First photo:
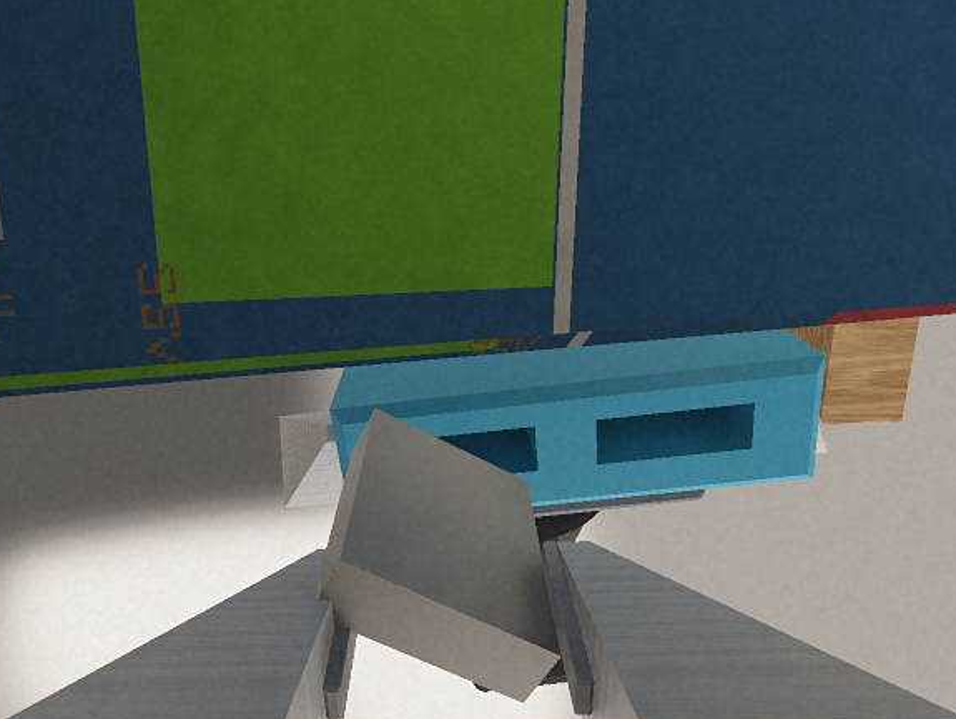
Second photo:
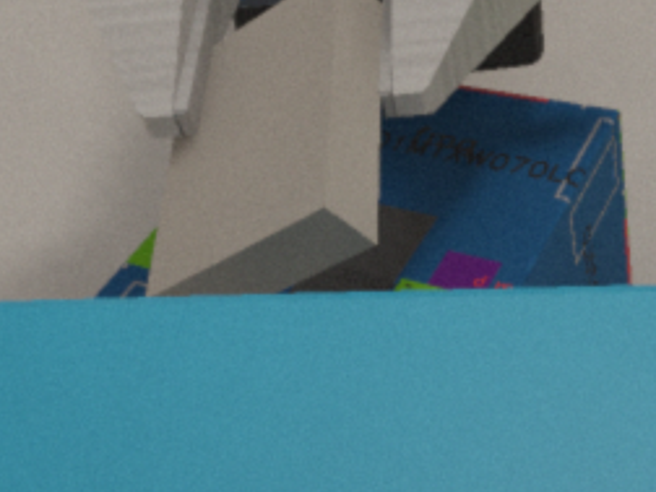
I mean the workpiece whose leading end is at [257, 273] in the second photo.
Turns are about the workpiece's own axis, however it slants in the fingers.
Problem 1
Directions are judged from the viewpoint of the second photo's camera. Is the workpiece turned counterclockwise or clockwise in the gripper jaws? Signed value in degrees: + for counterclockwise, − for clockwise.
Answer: +30
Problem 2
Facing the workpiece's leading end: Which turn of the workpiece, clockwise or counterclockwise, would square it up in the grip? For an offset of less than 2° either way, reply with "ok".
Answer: clockwise
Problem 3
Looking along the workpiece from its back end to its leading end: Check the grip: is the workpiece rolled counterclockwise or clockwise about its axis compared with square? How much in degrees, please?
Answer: clockwise, 30°
